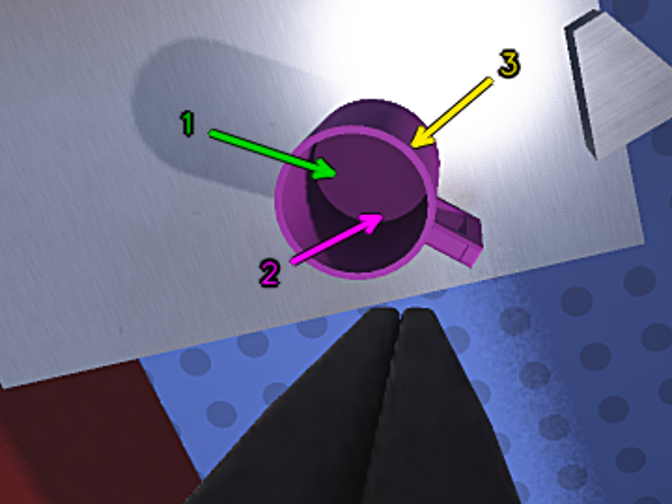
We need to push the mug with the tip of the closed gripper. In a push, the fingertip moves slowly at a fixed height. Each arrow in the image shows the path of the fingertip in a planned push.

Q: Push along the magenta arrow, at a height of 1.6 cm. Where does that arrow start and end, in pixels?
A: From [293, 261] to [378, 217]

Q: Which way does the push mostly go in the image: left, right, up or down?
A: right

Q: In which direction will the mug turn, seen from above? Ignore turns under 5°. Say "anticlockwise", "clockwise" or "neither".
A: anticlockwise
